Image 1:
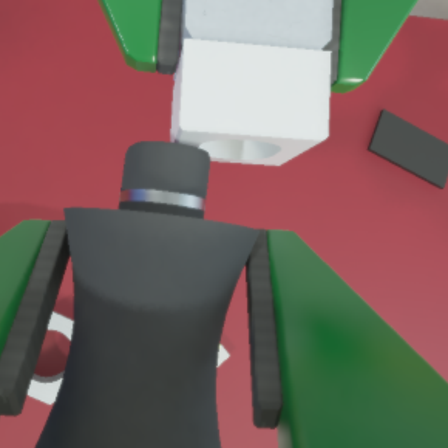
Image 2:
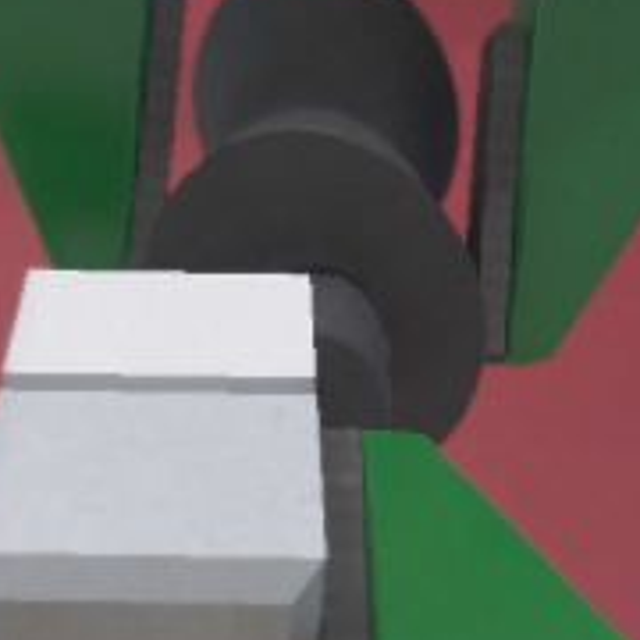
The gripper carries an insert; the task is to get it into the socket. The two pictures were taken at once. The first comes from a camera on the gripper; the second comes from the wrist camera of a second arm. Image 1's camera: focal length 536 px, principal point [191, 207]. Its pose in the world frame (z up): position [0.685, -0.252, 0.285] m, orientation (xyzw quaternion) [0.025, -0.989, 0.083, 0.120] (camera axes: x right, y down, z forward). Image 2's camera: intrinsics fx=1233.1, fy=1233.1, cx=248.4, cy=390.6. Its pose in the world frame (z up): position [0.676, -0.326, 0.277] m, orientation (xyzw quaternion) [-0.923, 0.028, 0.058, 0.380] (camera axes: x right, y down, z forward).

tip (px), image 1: [167, 151]
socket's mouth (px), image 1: [238, 150]
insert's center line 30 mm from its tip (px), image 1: [137, 393]
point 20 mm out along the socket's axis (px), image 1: [230, 311]
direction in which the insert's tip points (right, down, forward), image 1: [0.12, -0.99, 0.08]
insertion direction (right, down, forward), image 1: [0.05, -1.00, 0.07]
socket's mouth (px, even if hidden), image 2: [173, 398]
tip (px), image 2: [310, 410]
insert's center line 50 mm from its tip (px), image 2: [329, 71]
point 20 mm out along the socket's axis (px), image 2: [187, 229]
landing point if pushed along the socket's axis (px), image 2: [311, 415]
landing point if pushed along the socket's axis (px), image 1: [168, 147]
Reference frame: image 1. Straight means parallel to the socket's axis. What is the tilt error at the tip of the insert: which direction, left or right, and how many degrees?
Right, 4°
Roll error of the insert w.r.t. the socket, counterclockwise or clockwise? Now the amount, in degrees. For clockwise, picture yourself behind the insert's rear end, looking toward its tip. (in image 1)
clockwise, 15°
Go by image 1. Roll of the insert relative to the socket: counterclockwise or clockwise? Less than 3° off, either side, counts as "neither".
clockwise
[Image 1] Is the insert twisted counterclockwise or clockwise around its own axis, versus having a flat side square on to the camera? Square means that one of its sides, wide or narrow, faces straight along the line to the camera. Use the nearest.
clockwise
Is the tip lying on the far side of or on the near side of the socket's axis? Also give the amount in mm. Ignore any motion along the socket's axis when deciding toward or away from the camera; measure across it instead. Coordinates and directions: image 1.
0 mm
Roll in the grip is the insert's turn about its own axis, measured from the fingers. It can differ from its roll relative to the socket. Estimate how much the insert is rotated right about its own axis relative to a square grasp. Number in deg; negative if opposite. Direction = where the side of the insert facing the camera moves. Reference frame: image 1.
22
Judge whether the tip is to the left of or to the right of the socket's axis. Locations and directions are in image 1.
left
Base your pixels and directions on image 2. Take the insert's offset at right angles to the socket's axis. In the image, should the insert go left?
Yes
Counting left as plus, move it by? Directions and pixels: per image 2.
9 mm
